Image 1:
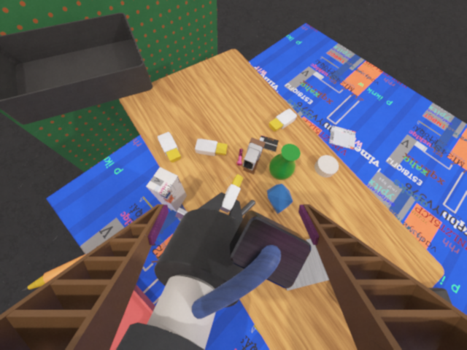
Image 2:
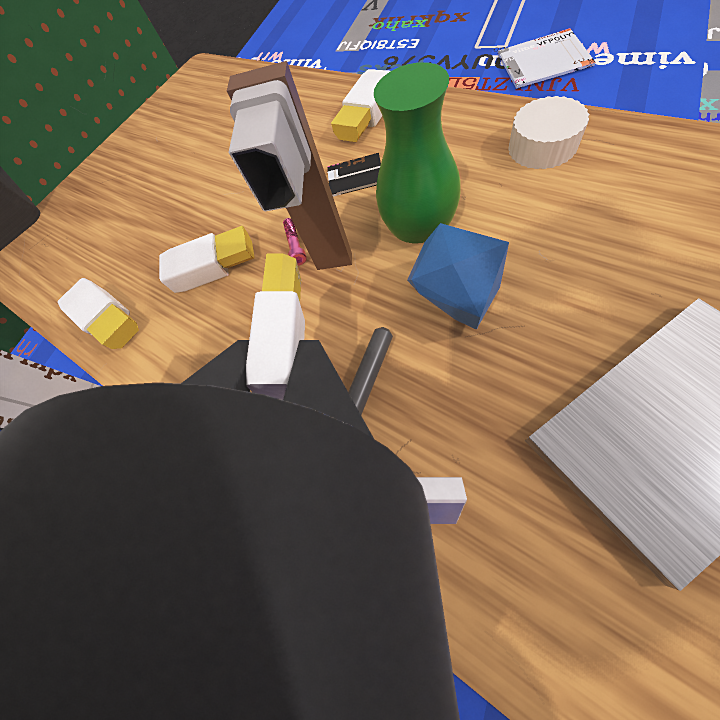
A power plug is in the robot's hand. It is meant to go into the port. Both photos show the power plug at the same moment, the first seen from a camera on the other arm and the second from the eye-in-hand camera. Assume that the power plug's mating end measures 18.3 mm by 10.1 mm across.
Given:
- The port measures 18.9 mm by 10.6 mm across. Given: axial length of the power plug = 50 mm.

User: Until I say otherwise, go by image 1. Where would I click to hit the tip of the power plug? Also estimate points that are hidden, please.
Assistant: x=238, y=177
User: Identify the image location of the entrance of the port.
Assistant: x=248, y=165
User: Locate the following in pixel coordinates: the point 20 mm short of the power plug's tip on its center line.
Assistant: x=233, y=190
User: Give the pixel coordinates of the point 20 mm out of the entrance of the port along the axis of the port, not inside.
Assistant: x=242, y=178
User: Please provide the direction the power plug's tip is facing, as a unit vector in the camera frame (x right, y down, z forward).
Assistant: [0.39, -0.84, 0.39]
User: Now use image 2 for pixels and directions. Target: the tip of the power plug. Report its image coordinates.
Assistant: x=285, y=269
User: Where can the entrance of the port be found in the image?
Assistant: x=267, y=180
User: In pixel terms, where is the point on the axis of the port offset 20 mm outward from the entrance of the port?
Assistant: x=261, y=231
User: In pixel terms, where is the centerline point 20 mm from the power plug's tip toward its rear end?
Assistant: x=281, y=314
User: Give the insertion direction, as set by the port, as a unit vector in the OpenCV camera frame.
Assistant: [-0.01, -0.92, 0.40]
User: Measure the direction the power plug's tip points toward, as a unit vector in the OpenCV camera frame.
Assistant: [-0.01, -0.92, 0.40]
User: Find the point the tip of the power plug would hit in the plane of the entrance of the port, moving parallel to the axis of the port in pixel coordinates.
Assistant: x=287, y=253
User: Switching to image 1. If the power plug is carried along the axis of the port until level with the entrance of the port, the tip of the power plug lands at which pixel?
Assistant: x=240, y=173
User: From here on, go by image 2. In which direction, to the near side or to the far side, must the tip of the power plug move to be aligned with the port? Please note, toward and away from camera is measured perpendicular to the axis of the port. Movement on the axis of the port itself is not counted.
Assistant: Near side
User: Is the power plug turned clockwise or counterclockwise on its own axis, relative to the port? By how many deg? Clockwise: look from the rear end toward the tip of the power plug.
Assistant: Clockwise, 12 degrees
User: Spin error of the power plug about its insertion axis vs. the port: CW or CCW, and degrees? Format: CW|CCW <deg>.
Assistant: CW 12
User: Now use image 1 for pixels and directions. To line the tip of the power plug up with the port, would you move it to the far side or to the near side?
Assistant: Near side
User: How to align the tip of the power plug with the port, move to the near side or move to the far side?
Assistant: Near side
